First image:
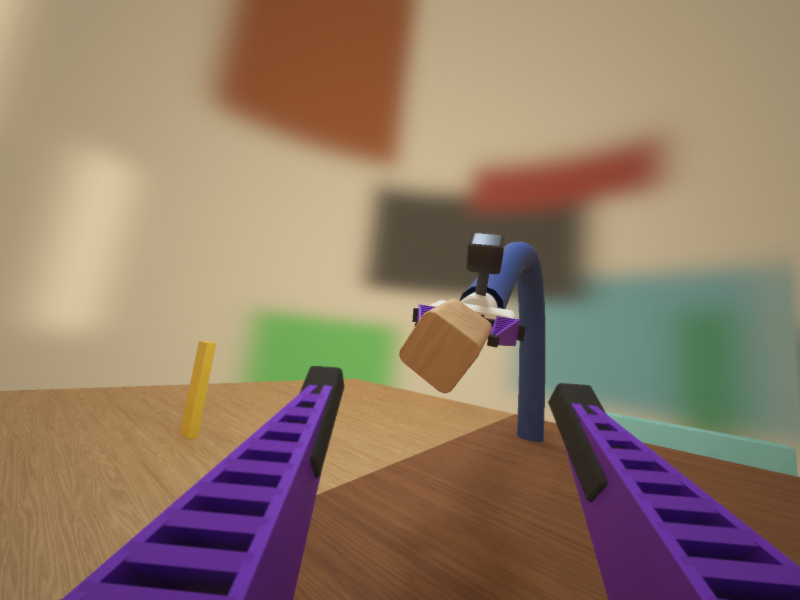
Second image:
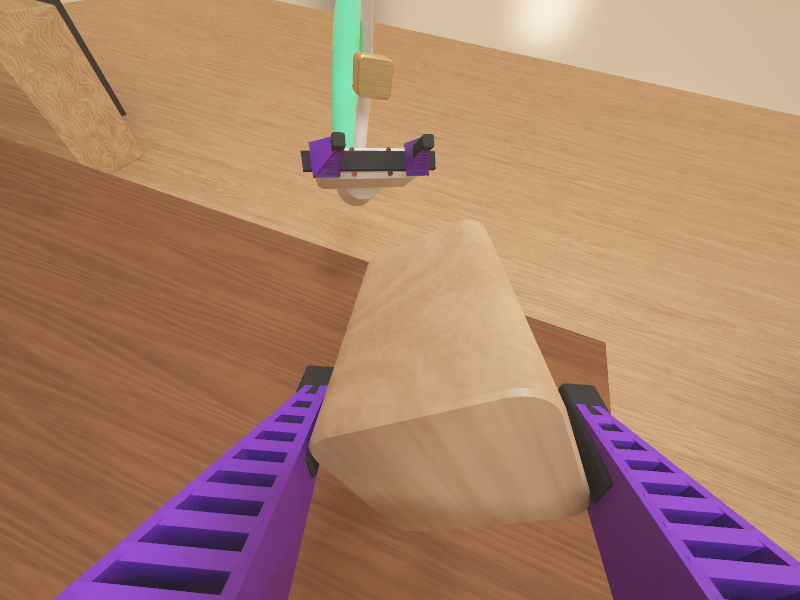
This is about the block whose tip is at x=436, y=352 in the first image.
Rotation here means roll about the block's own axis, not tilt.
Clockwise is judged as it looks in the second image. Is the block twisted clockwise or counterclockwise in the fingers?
Counterclockwise
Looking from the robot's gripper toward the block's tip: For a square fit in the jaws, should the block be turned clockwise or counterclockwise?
Clockwise
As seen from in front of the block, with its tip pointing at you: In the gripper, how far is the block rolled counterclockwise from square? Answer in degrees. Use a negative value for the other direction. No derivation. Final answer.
-28
